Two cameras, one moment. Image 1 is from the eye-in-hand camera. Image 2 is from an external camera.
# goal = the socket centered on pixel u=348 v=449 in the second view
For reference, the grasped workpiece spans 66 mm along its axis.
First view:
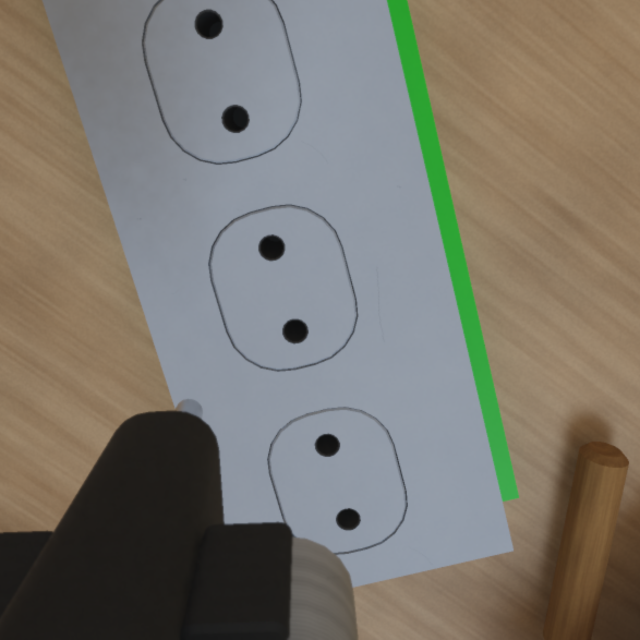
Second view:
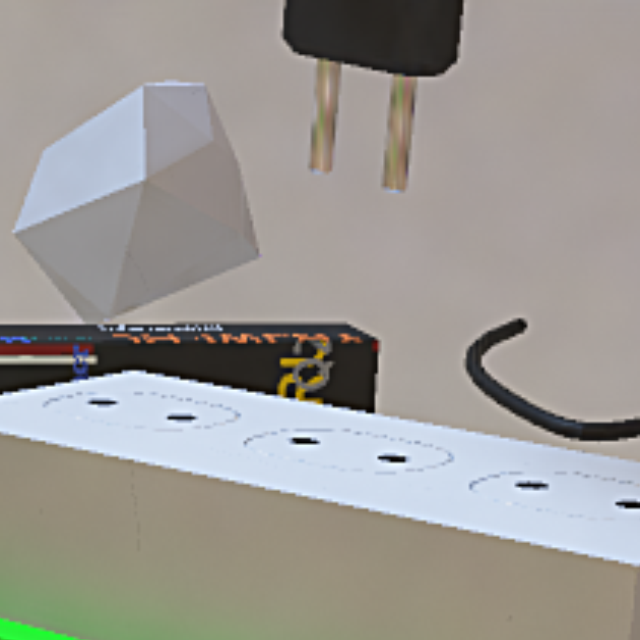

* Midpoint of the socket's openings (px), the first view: (283, 290)
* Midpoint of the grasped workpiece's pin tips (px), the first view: (193, 467)
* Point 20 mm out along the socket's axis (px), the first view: (280, 318)
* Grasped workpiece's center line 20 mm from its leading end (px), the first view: (173, 535)
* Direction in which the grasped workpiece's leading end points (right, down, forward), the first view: [-0.01, -0.15, 0.99]
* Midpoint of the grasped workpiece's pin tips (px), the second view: (356, 180)
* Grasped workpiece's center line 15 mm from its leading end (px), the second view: (364, 88)
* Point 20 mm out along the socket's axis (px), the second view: (356, 330)
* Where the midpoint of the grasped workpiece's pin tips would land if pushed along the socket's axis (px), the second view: (339, 424)
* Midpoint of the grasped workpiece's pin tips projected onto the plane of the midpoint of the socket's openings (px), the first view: (223, 370)
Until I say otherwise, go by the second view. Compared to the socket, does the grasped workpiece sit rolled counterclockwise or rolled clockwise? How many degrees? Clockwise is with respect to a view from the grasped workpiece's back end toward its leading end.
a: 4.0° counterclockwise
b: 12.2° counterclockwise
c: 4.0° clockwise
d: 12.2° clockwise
d
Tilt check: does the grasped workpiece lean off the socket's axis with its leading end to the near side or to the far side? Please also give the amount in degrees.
3.5° to the far side
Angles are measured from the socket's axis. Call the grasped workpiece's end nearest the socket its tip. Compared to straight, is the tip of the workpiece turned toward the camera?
No
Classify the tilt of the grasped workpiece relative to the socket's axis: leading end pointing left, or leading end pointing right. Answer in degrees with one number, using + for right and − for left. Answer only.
-1.4
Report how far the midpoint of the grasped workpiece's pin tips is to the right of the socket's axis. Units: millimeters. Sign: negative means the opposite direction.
-1.8
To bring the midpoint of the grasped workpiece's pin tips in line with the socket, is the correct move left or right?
Right
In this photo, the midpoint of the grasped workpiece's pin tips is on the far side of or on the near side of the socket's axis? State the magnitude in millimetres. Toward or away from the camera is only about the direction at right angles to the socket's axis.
22.4 mm to the far side
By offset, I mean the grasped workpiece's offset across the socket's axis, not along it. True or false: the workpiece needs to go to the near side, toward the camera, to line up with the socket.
True
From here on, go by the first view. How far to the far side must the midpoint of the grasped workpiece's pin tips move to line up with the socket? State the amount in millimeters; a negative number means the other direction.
-20.7
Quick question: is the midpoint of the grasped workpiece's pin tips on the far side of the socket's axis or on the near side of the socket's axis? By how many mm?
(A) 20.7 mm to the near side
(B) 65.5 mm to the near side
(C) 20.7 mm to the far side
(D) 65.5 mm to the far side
C
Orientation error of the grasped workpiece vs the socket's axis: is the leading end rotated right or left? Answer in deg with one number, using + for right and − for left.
-0.4
